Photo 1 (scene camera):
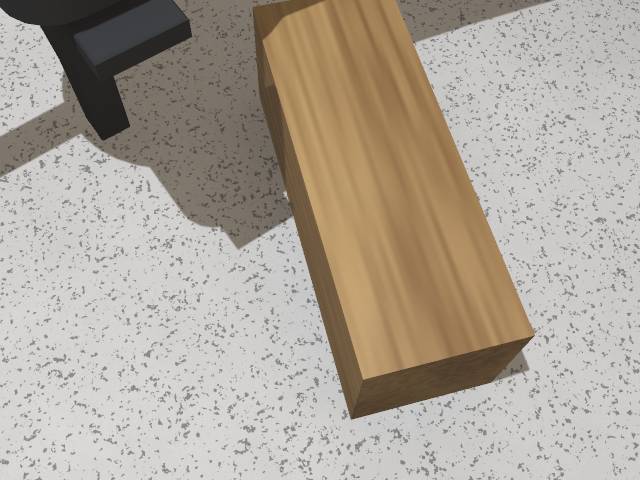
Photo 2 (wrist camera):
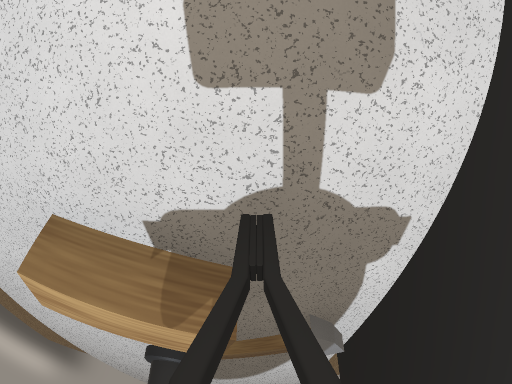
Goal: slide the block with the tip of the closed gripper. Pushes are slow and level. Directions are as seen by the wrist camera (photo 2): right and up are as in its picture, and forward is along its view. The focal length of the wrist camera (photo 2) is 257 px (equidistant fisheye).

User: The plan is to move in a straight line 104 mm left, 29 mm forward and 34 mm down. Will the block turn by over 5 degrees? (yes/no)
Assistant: yes

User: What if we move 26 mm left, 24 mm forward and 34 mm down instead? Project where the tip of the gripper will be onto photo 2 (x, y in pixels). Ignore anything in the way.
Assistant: (208, 278)
